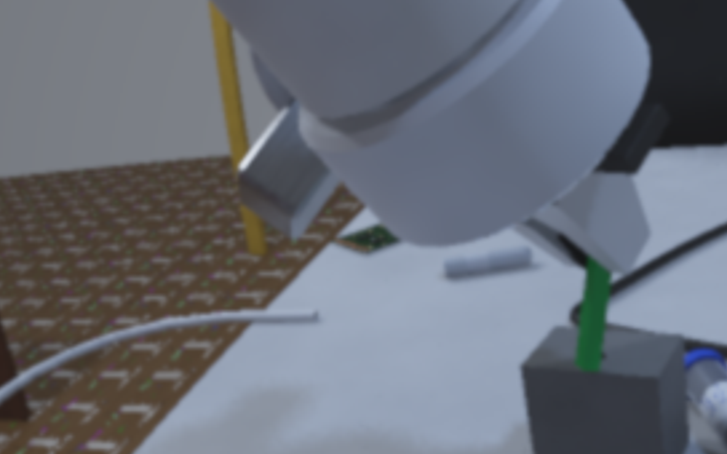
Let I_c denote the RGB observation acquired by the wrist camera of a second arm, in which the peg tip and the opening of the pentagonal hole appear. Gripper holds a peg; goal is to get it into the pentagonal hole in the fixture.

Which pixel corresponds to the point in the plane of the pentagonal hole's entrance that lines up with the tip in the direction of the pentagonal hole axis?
[589, 372]
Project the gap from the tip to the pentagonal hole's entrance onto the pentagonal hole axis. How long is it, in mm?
2.3 mm
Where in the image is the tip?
[588, 365]
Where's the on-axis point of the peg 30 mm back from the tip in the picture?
[600, 273]
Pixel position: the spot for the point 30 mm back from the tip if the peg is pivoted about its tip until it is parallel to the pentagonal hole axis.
[579, 273]
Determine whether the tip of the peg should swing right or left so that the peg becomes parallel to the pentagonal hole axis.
Right
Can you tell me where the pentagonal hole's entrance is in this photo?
[594, 356]
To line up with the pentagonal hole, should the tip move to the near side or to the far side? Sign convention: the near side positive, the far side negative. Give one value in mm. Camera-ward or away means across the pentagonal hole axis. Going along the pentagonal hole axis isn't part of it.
-10.6
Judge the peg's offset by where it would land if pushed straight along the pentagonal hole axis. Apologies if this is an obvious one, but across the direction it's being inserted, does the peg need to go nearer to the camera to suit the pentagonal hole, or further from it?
further
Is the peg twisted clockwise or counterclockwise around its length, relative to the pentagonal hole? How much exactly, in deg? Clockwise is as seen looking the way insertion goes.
Can't tell exactly from this view: probably between 29 deg clockwise and 18 deg counterclockwise. A closer look or another angle would help.
